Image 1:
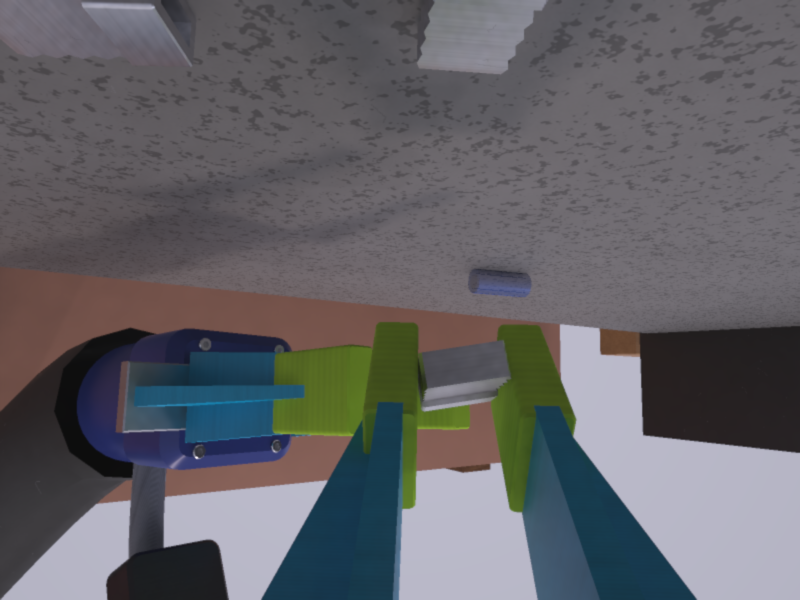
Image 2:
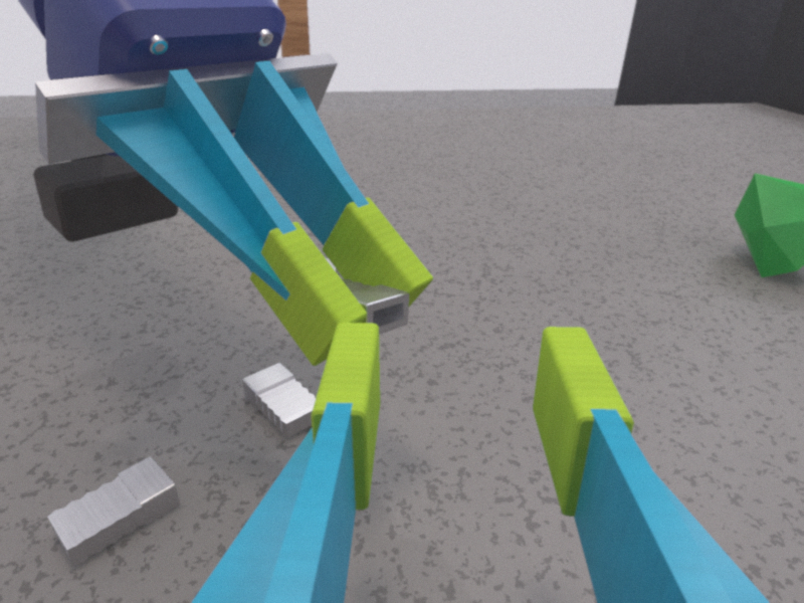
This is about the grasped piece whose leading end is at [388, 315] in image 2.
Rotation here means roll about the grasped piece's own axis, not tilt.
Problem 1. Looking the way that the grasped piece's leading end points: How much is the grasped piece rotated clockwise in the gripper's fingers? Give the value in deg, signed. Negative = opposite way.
-10
